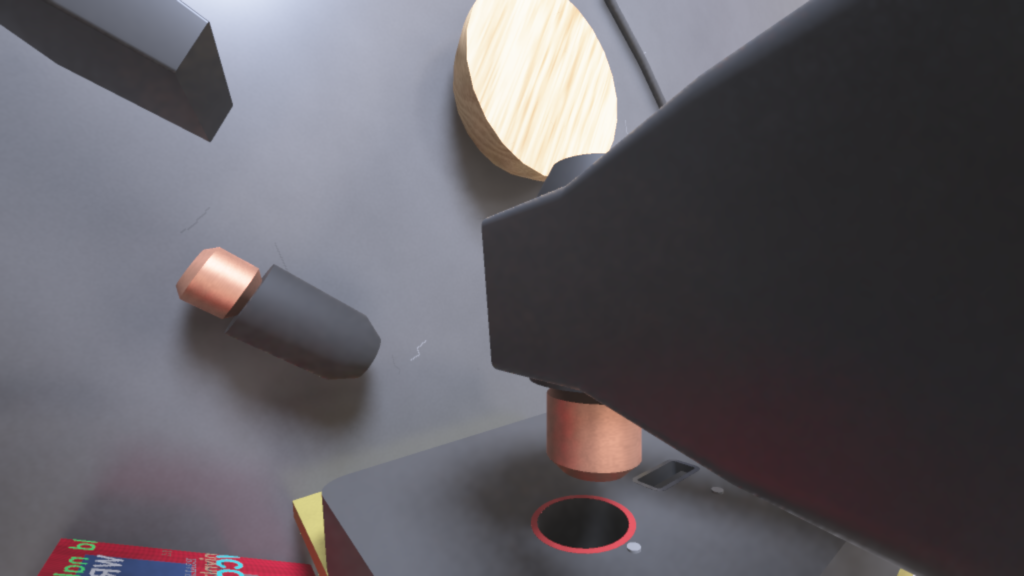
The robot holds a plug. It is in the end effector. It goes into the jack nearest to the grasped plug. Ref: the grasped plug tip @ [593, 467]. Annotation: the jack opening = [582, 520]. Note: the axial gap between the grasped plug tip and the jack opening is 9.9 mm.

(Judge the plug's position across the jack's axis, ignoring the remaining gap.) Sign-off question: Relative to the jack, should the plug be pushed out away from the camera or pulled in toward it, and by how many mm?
Out away from the camera, 2.6 mm

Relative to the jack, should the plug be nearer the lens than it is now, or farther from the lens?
Farther

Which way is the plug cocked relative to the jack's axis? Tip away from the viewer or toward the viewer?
toward

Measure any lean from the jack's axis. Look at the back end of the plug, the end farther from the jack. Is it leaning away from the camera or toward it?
Away
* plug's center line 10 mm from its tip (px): [593, 404]
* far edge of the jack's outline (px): [581, 498]
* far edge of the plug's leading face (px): [591, 455]
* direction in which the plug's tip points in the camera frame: [-0.01, 1.00, -0.03]
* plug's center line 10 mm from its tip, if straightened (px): [588, 404]
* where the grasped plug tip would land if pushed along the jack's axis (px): [597, 529]
